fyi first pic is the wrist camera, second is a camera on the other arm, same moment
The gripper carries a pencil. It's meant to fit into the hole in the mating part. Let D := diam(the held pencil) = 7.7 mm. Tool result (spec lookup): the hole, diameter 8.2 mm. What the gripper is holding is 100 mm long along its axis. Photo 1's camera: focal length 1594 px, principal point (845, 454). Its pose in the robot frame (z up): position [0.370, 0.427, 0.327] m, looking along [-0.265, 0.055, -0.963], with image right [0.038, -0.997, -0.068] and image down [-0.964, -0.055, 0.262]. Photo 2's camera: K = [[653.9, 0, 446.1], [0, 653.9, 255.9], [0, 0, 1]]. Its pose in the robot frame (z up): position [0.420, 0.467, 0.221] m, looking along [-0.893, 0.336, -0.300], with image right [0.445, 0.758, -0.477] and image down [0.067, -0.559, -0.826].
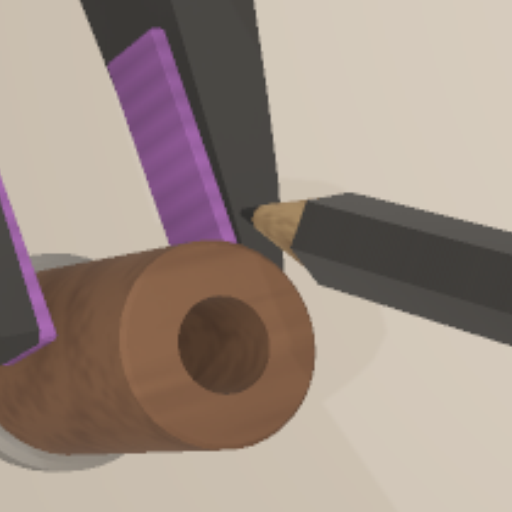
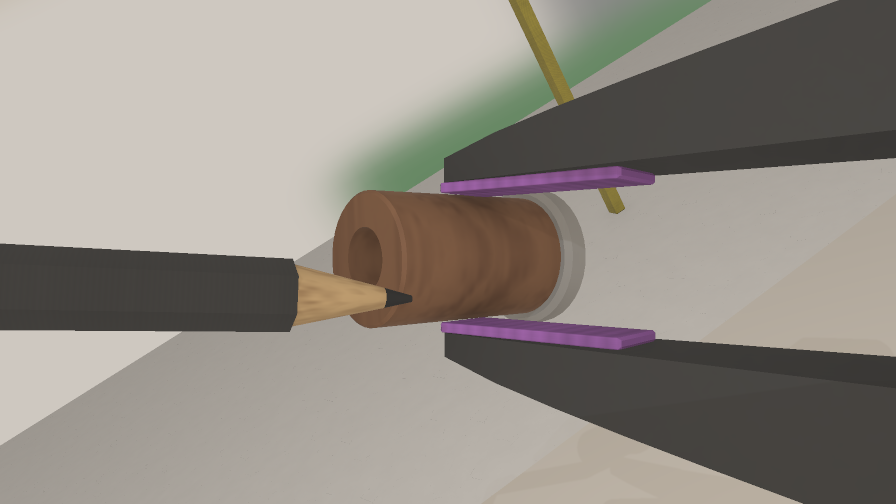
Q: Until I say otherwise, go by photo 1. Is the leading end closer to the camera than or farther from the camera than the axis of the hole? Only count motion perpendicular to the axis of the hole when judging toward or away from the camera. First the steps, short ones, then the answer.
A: Photo 1: leading end at (244, 212), hole at (225, 345)
Photo 2: leading end at (411, 298), hole at (364, 259)
Let g be the gap along the axis, d the offset away from photo 1's camera, and s the offset downward in photo 1
s ≈ -10.5 mm
In photo 1 it looks 3.1 mm out along the axis: 0.5 g + 0.86 d + 0.06 s = 3.1
In photo 2 it looks -5.2 mm out along the axis: 0.85 g + 0.02 d + 0.52 s = -5.2
Solving: g = 0.2 mm, d = 4.2 mm
Final answer: farther
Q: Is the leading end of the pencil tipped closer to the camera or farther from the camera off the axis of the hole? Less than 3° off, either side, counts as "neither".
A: farther
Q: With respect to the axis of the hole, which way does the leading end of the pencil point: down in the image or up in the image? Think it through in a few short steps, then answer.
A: Leading end at (244, 212)
30 mm back along its center line: (461, 274)
If it were straight, that would be at (471, 166)
The difference has a component of 105.4 px down in the image
At about 14.12 px/mm, that's 105.4 / 14.12 = 7.5 mm
Its tail end leans asin(7.5 / 30) = 14° that way, so its leading end points up in the image
Final answer: up
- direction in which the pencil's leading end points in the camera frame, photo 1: [-0.75, -0.24, 0.61]
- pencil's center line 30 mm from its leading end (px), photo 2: (115, 290)
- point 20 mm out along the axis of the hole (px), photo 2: (203, 262)
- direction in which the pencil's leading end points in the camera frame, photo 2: [0.91, 0.05, 0.41]
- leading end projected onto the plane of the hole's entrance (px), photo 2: (413, 298)
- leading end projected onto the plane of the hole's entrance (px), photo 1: (242, 213)
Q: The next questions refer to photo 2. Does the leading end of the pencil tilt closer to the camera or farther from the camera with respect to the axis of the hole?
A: closer
